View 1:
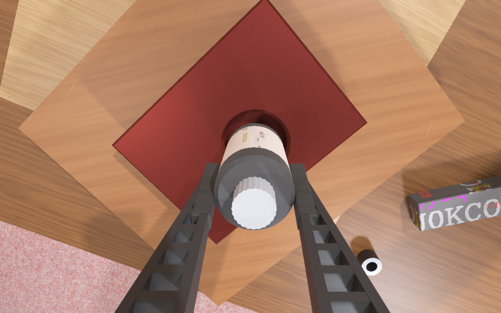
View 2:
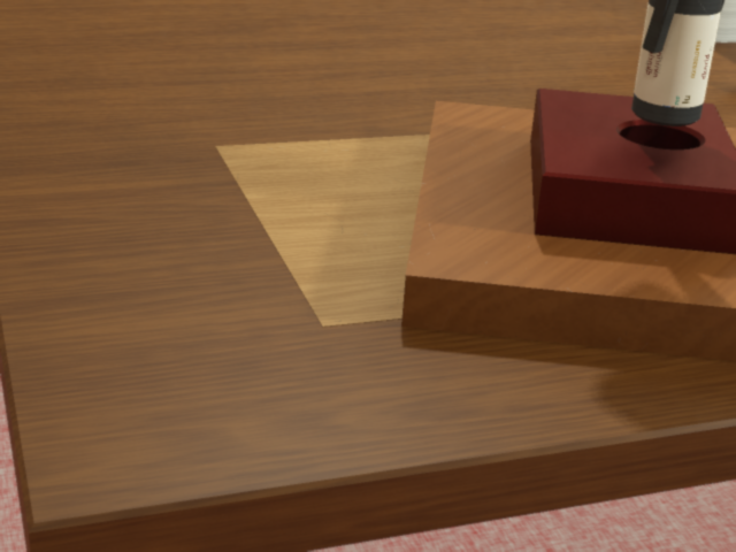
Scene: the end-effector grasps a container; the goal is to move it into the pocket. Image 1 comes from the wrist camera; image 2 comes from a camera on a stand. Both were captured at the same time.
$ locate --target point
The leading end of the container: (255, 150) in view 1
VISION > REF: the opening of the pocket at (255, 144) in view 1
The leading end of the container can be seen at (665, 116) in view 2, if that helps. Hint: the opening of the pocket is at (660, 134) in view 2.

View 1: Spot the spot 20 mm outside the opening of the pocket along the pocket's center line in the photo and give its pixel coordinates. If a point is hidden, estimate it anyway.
(255, 153)
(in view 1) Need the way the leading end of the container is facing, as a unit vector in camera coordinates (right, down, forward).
[0.00, -0.30, 0.96]
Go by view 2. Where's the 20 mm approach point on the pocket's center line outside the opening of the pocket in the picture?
(667, 94)
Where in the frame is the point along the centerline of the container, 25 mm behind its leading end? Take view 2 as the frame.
(673, 65)
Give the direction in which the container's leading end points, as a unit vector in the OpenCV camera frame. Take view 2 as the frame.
[-0.06, 0.90, 0.44]
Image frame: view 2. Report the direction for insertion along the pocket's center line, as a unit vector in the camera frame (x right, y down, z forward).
[-0.06, 0.90, 0.44]
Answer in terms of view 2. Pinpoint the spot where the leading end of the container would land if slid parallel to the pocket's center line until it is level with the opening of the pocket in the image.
(661, 135)
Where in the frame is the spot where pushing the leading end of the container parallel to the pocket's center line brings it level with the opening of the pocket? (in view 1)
(255, 145)
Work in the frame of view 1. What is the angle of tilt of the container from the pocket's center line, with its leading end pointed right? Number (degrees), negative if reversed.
0
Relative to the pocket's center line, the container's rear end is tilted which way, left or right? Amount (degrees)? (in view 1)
0°
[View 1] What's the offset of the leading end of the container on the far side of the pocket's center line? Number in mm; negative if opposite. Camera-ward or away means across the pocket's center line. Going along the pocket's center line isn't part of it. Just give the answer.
1.0
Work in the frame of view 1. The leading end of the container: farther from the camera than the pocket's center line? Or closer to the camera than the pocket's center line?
farther
